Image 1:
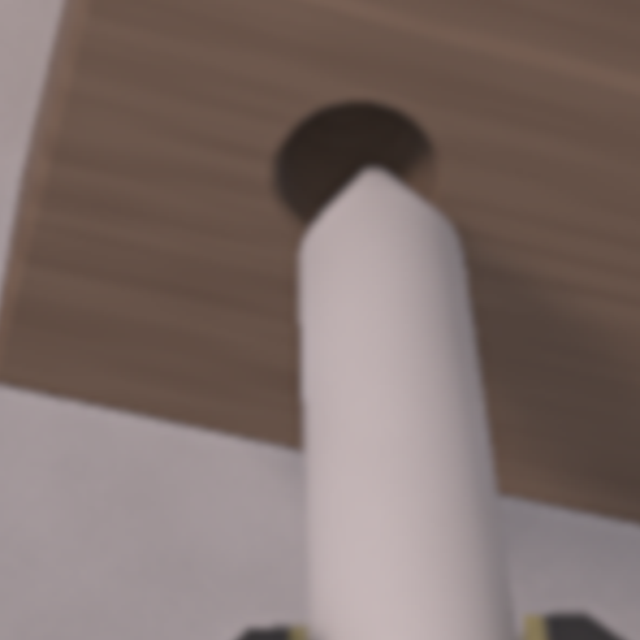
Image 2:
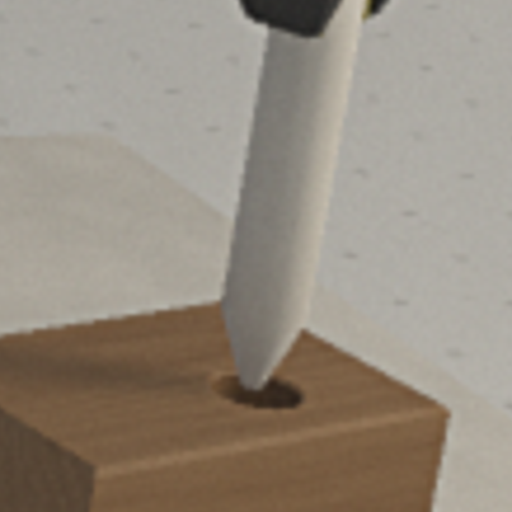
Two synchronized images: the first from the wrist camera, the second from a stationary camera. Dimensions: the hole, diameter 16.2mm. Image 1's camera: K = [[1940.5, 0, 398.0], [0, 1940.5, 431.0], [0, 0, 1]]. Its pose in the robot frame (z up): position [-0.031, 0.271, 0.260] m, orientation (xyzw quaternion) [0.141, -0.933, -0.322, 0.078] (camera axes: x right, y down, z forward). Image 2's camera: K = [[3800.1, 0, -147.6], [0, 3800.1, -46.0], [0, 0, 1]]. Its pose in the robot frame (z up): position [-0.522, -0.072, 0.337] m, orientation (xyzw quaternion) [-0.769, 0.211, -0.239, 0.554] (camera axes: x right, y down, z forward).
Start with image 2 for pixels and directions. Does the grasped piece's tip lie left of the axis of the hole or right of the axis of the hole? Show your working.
Leading end at (251, 384), hole at (256, 389)
Gap along the axis ≈ 1.2 mm
Pushed straight in, it lands at (250, 390)
Its miss has a component of 6.5 px left
Scale that way ≈ 5.73 px/mm
Offset = 6.5 / 5.73 = 1.1 mm
Answer: Left
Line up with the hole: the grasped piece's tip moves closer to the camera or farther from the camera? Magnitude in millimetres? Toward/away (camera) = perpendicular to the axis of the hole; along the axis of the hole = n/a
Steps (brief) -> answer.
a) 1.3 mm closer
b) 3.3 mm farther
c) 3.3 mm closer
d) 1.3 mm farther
Image 2: leading end at (251, 384), hole at (256, 389)
Image 1: leading end at (374, 186), hole at (357, 176)
Let g be the gap along the axis, d the offset away from image 2's camera, and s the offset to the right in image 2
s ≈ -1.1 mm
In image 2 it looks 0.7 mm out along the axis: 0.93 g + 0.36 d = 0.7
In image 1 it looks 1.6 mm across the axis (right is positive): -0.92 d - 0.39 s = 1.6
Solving: g = 1.2 mm, d = -1.3 mm
Answer: d
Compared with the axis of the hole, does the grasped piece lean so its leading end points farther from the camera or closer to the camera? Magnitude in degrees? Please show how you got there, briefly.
If it were straight, the grasped piece would be seen about 69° from end-on
It's seen about 69° from end-on
Its rear end leans 69 - 69 = 0°
Answer: 0°
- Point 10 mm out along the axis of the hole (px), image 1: (361, 230)
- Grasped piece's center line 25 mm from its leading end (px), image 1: (387, 332)
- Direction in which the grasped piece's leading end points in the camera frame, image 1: [-0.06, -0.62, 0.78]
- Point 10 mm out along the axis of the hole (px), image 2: (266, 336)
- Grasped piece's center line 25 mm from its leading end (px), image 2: (274, 251)
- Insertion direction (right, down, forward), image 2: [-0.13, 0.95, 0.27]
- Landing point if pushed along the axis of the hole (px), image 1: (373, 180)
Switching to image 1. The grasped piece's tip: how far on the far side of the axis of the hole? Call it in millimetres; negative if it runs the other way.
0.6
